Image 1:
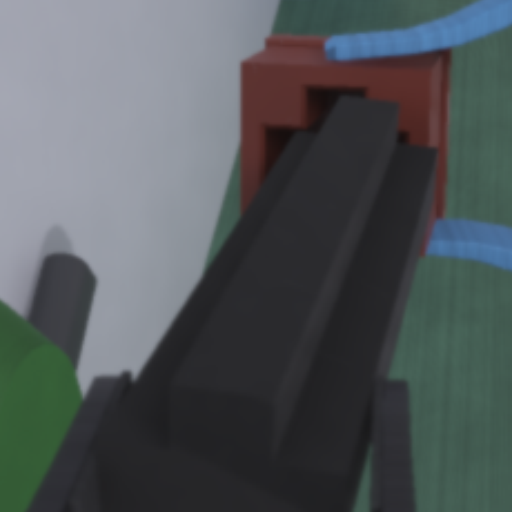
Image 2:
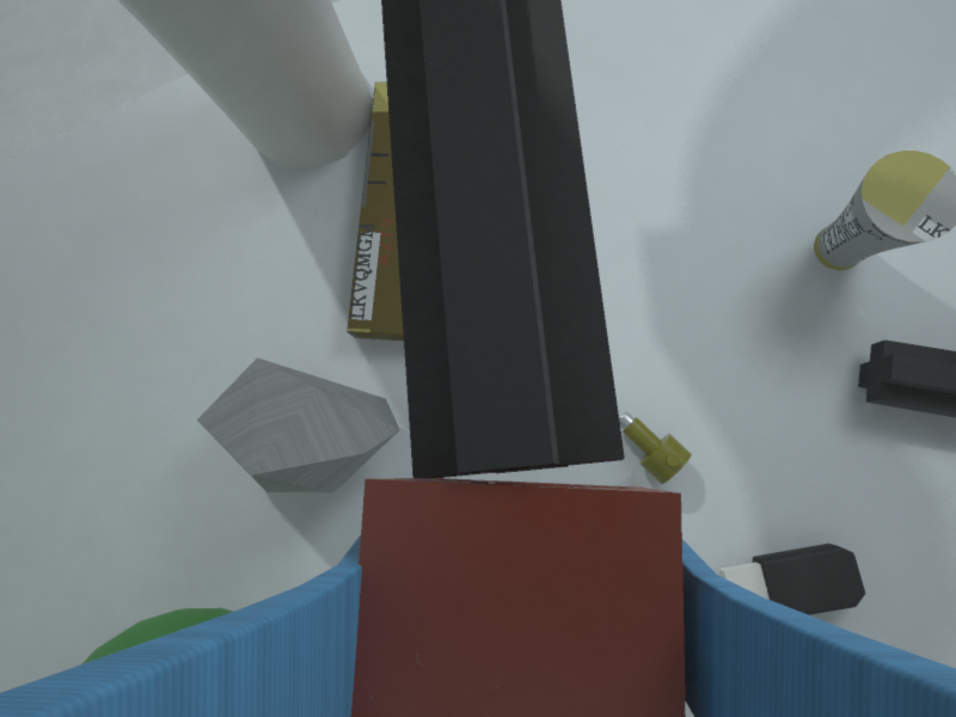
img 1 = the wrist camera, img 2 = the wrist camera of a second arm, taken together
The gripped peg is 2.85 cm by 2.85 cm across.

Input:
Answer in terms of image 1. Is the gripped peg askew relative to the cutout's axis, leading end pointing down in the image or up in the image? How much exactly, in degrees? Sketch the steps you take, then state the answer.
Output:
Leading end at (365, 166)
50 mm back along its center line: (317, 275)
If it were straight, that would be at (319, 236)
The difference has a component of 40.2 px down in the image
At about 6.04 px/mm, that's 40.2 / 6.04 = 6.7 mm
Its tail end leans asin(6.7 / 50) = 8° that way, so its leading end points up in the image
So: 8 deg up
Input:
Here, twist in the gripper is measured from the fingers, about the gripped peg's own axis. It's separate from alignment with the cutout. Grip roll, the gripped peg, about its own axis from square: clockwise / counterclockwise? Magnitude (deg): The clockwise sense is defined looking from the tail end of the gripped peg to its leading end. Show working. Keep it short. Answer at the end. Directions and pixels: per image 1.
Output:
Across its leading end, its midline runs from (295, 158) to (436, 175)
Square in the fingers, that would run from (295, 162) to (436, 171)
So it's rolled about 4° clockwise
So: 4 deg clockwise
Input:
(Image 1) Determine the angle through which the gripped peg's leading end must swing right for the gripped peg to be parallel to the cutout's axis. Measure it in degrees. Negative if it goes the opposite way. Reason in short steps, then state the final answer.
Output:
Leading end at (365, 166)
50 mm back along its center line: (317, 275)
If it were straight, that would be at (319, 236)
The difference has a component of 3.6 px left
At about 6.23 px/mm, that's 3.6 / 6.23 = 0.6 mm
Its tail end leans asin(0.6 / 50) = 1° that way, so its leading end points right
So: -1
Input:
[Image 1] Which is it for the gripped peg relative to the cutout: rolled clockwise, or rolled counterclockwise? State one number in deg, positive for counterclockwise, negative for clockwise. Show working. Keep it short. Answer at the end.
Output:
Across its leading end, its midline runs from (295, 158) to (436, 175)
Matched to the cutout, that would run from (295, 162) to (436, 170)
So it's rolled about 4° clockwise
So: -4
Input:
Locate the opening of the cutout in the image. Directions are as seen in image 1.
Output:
(333, 160)
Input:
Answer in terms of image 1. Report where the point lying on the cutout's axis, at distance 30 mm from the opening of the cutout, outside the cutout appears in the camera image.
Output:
(304, 197)
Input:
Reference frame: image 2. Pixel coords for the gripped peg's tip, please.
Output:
(521, 469)
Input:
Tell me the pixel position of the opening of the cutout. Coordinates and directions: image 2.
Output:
(526, 483)
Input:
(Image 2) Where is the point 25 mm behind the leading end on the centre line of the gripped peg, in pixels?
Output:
(504, 301)
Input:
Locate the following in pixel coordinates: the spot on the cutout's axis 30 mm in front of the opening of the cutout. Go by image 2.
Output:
(531, 293)
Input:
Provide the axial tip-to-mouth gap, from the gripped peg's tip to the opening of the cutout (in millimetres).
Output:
2.1
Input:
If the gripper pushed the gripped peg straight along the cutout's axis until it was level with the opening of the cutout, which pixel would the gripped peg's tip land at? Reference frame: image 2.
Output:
(521, 484)
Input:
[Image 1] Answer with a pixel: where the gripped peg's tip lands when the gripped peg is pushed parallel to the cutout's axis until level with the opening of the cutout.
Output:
(366, 164)
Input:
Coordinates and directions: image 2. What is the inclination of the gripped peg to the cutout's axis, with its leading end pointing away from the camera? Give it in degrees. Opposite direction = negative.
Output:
-1
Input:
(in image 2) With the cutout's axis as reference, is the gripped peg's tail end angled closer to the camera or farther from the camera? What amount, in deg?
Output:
1 deg farther
